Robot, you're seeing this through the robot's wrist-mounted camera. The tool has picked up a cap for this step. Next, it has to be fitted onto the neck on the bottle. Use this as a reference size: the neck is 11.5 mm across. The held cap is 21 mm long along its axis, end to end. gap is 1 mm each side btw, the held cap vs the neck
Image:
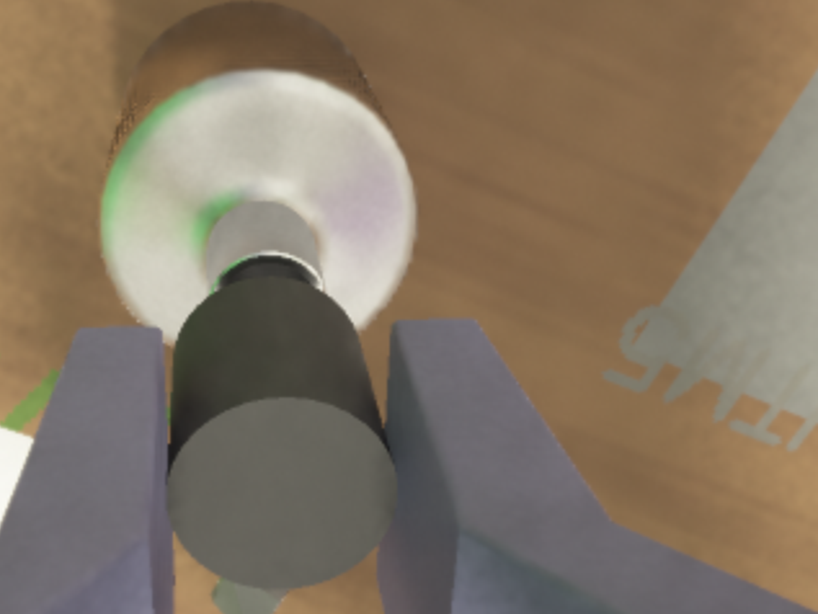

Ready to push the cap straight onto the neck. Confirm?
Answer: Yes. It's lined up and straight, so guide it straight on.
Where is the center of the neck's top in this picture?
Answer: (268, 309)
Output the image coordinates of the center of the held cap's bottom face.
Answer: (267, 362)
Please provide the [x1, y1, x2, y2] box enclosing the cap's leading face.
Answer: [172, 275, 361, 442]
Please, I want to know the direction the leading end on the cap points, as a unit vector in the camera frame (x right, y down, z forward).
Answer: [-0.01, -0.48, 0.88]
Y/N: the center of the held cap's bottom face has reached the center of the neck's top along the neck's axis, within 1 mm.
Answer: no
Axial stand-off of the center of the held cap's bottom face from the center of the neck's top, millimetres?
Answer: 11.1 mm
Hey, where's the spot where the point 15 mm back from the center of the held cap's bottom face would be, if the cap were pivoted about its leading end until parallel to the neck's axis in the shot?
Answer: (277, 455)
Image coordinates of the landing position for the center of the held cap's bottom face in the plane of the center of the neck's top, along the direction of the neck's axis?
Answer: (261, 308)
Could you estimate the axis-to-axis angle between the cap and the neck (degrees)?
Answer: 0
